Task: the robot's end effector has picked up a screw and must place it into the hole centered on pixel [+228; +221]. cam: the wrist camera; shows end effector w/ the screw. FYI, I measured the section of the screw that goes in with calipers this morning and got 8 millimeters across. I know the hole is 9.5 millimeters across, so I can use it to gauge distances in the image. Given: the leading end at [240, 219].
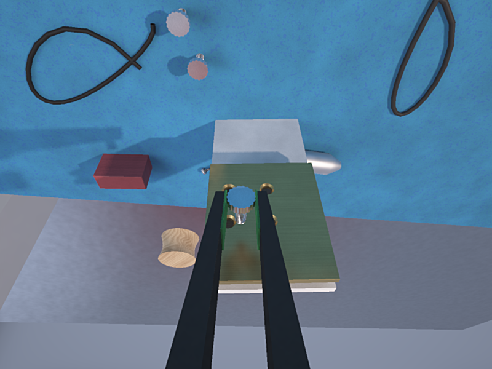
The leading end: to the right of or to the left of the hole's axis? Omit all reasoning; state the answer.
Right

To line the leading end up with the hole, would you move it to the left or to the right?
Left

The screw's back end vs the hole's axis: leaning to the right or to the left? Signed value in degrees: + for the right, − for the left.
1.8

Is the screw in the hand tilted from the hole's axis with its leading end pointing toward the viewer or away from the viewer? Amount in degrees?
0.4° toward

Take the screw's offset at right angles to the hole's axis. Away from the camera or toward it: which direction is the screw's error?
Toward the camera.

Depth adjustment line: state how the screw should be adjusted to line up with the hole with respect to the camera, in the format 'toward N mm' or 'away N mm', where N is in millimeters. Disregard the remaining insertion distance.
away 12 mm
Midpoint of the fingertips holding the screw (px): [241, 199]
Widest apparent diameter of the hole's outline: 12 px
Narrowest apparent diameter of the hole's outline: 10 px
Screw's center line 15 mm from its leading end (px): [240, 207]
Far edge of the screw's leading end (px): [240, 215]
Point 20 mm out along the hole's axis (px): [226, 206]
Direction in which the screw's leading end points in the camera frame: [-0.03, 0.65, 0.76]
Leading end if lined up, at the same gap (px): [226, 207]
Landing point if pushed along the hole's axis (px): [240, 233]
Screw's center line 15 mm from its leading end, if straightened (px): [240, 207]
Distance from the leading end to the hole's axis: 15 mm
